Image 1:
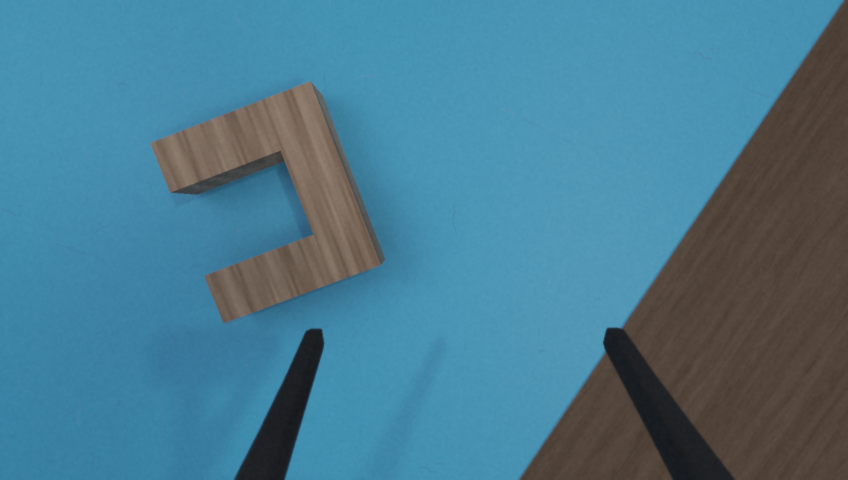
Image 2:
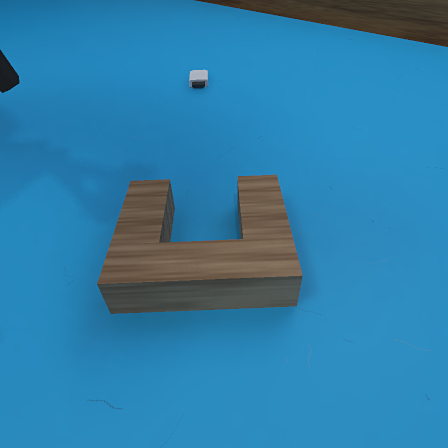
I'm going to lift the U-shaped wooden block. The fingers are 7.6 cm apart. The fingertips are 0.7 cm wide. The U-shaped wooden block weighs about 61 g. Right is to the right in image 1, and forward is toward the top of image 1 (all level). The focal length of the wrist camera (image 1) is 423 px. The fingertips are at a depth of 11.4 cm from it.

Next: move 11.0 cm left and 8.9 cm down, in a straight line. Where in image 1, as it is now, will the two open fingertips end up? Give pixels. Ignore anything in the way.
[140, 282] and [297, 281]

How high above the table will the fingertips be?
1.1 cm

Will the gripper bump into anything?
Yes.
